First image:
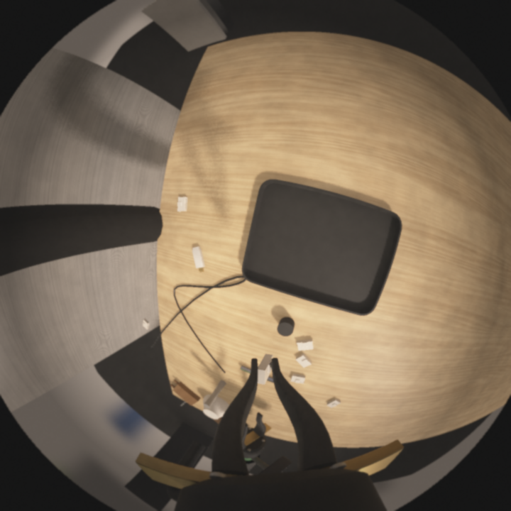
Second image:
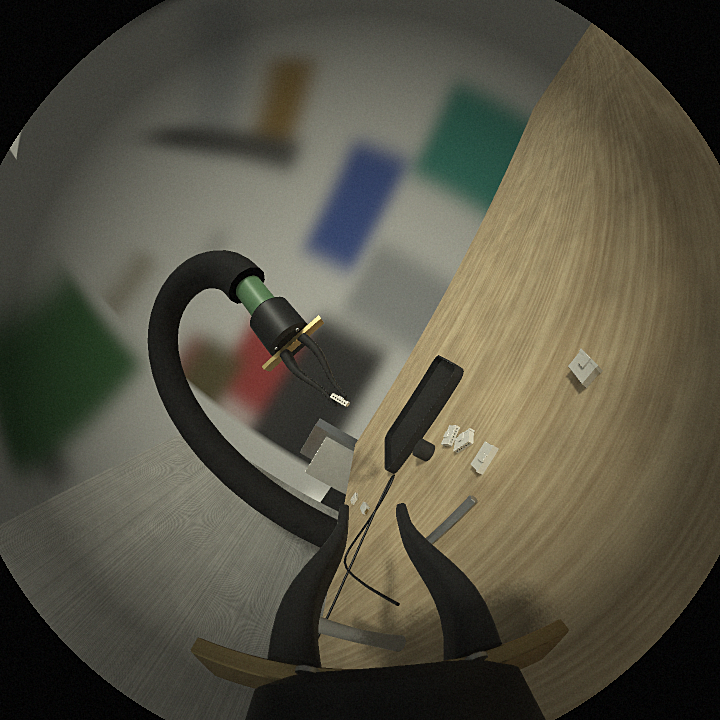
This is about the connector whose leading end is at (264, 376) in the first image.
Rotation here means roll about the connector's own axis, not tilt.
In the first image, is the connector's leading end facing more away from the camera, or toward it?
away
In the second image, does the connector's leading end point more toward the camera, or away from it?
toward
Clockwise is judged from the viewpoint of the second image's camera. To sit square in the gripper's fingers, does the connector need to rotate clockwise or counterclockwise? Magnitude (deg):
clockwise, 18 deg
